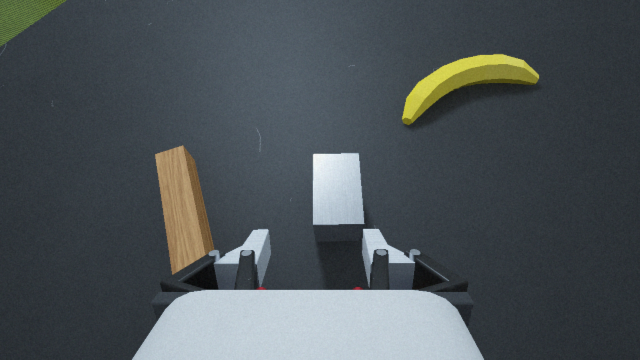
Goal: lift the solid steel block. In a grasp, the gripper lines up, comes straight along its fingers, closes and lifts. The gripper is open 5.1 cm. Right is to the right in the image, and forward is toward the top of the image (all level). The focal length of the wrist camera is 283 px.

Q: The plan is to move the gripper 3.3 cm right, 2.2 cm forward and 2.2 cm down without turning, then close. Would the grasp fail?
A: Yes.

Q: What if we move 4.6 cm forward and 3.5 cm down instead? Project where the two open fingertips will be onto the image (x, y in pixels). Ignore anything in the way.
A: [283, 194] and [353, 193]

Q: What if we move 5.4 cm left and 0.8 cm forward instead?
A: [177, 228] and [265, 227]
